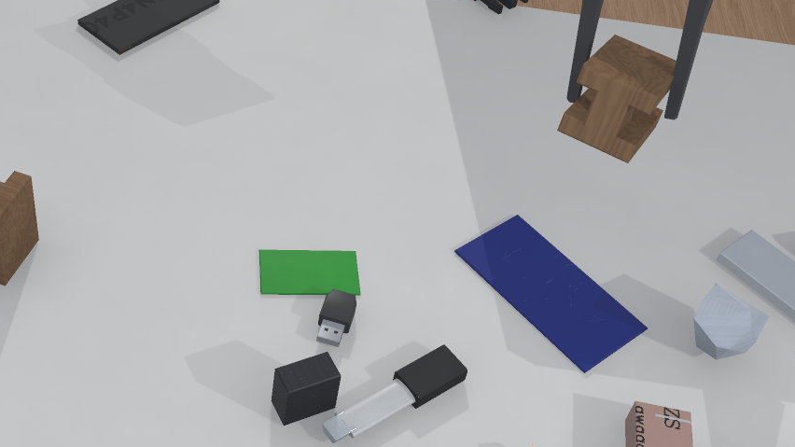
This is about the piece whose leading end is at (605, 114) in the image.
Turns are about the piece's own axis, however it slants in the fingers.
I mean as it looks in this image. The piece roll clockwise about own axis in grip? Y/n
Yes
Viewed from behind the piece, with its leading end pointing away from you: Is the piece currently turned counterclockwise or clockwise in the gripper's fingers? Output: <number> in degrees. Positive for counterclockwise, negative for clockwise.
16
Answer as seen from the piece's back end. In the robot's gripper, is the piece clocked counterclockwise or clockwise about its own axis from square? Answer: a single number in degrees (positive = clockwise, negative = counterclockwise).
-16
